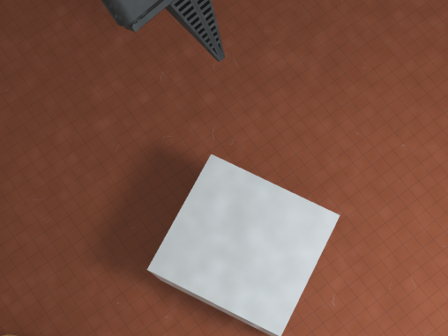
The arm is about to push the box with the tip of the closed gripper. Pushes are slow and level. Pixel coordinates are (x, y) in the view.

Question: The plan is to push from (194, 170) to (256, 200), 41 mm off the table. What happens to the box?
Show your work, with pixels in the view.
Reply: In the view, it goes mostly right.
The center of mass is at (245, 249).
The push's line passes above the center of mass.
Pushing right, above the center of mass, turns it clockwise.
Answer: It slides, and turns clockwise by about 25° (seen from above).
